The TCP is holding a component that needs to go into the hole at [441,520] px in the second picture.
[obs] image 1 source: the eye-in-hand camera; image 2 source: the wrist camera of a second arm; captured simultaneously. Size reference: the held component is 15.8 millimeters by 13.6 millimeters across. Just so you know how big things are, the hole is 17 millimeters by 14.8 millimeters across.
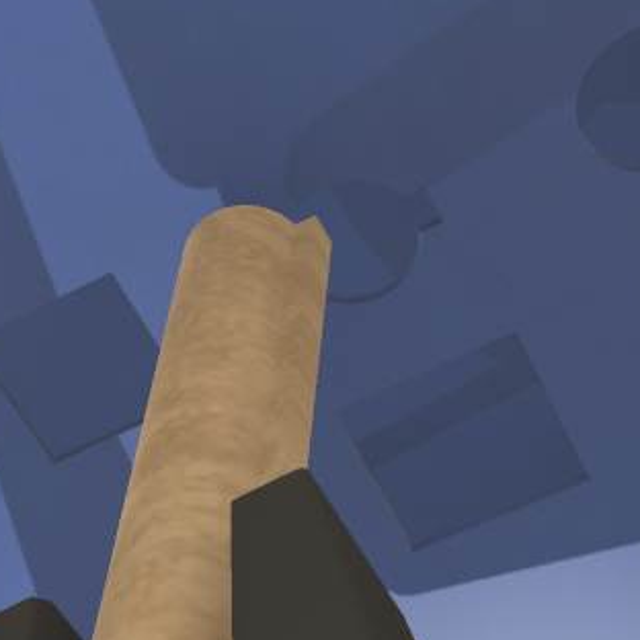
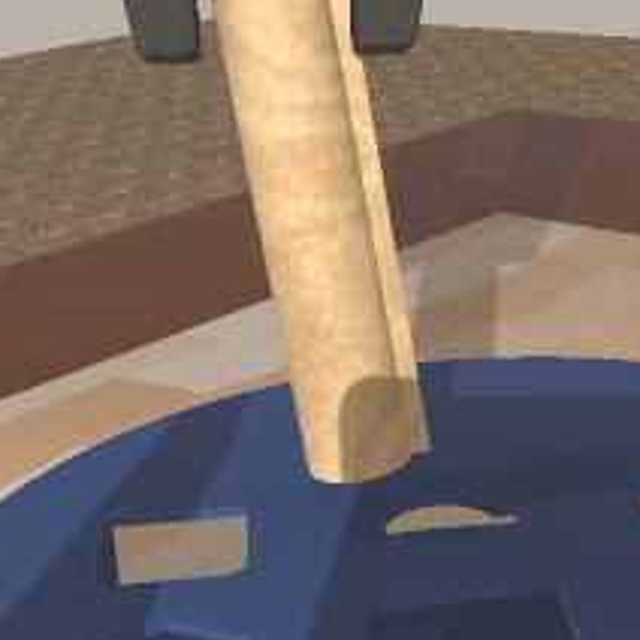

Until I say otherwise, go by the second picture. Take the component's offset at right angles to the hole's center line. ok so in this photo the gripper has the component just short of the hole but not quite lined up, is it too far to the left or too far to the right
too far to the left
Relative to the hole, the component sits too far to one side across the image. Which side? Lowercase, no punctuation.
left
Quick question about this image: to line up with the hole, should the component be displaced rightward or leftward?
It should be displaced rightward.
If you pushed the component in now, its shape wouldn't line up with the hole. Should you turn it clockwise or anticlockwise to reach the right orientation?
Turn it clockwise.
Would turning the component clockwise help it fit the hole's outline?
Yes.
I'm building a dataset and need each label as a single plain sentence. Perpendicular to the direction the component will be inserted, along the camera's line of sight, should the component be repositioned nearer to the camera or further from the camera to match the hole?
It should be repositioned nearer to the camera.
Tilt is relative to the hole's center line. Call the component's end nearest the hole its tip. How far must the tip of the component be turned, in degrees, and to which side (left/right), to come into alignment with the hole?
6.7 degrees, left
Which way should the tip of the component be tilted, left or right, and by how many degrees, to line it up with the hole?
Left, 6.7 degrees
